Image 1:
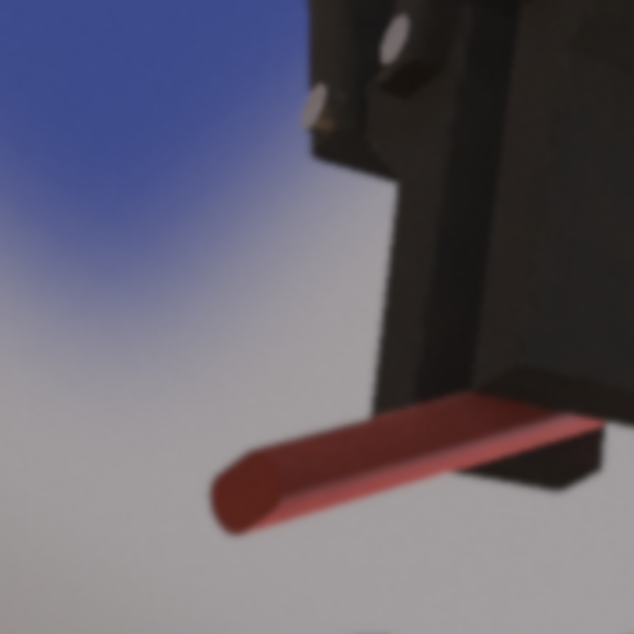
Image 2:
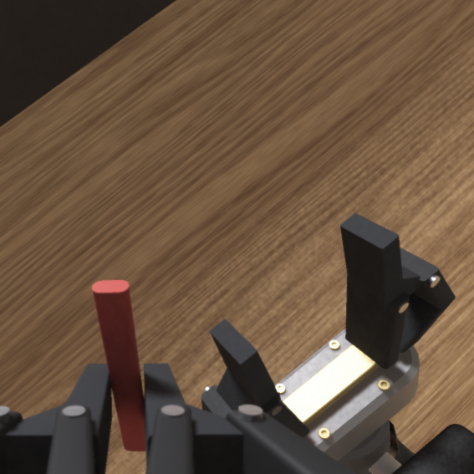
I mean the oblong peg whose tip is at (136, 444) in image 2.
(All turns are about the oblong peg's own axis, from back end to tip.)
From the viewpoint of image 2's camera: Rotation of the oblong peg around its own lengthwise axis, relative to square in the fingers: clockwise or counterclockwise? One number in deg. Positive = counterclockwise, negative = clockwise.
-5
